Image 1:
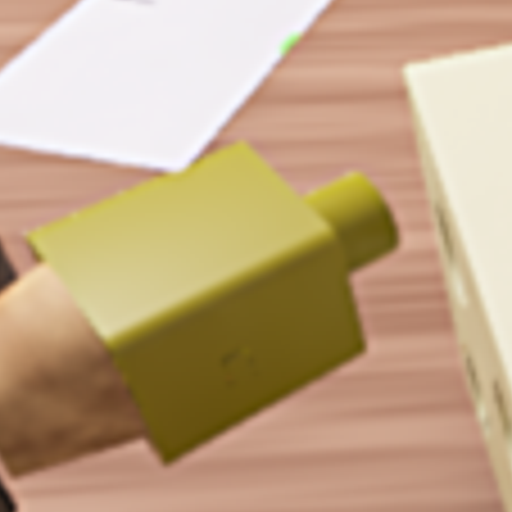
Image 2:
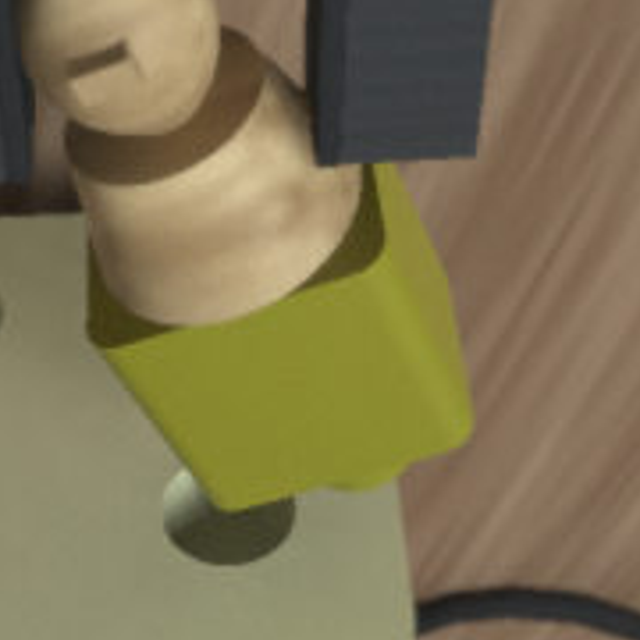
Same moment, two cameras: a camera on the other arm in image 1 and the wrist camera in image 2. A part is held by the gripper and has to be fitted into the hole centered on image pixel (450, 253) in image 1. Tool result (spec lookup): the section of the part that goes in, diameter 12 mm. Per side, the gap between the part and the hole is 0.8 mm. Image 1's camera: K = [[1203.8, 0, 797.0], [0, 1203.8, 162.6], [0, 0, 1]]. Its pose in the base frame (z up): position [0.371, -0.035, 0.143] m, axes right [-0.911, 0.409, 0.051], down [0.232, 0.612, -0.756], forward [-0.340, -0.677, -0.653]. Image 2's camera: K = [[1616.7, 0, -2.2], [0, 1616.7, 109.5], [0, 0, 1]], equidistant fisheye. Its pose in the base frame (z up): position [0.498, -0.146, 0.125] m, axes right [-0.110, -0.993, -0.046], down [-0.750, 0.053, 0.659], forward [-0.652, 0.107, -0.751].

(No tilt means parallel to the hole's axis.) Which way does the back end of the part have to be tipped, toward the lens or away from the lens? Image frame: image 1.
Away from the lens
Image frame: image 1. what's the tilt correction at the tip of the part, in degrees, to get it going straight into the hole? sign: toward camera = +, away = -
+17°
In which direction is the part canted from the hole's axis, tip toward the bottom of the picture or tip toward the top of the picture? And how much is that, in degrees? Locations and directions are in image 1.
Up, 14°
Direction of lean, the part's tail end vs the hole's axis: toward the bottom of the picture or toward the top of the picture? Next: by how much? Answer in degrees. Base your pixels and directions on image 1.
Down, 14°
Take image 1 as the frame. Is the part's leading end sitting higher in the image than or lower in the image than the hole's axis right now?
Higher
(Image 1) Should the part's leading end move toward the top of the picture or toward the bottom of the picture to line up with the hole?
Down
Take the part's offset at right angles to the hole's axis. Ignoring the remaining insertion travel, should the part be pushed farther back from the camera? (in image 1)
No.
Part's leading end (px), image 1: [376, 211]
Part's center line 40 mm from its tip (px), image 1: [64, 367]
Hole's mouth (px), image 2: [228, 509]
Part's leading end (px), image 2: [363, 442]
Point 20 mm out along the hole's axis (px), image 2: [227, 385]
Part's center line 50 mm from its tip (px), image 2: [161, 100]
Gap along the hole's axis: 7.2 mm
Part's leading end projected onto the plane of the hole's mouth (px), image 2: [359, 485]
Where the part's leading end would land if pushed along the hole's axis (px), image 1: [431, 198]
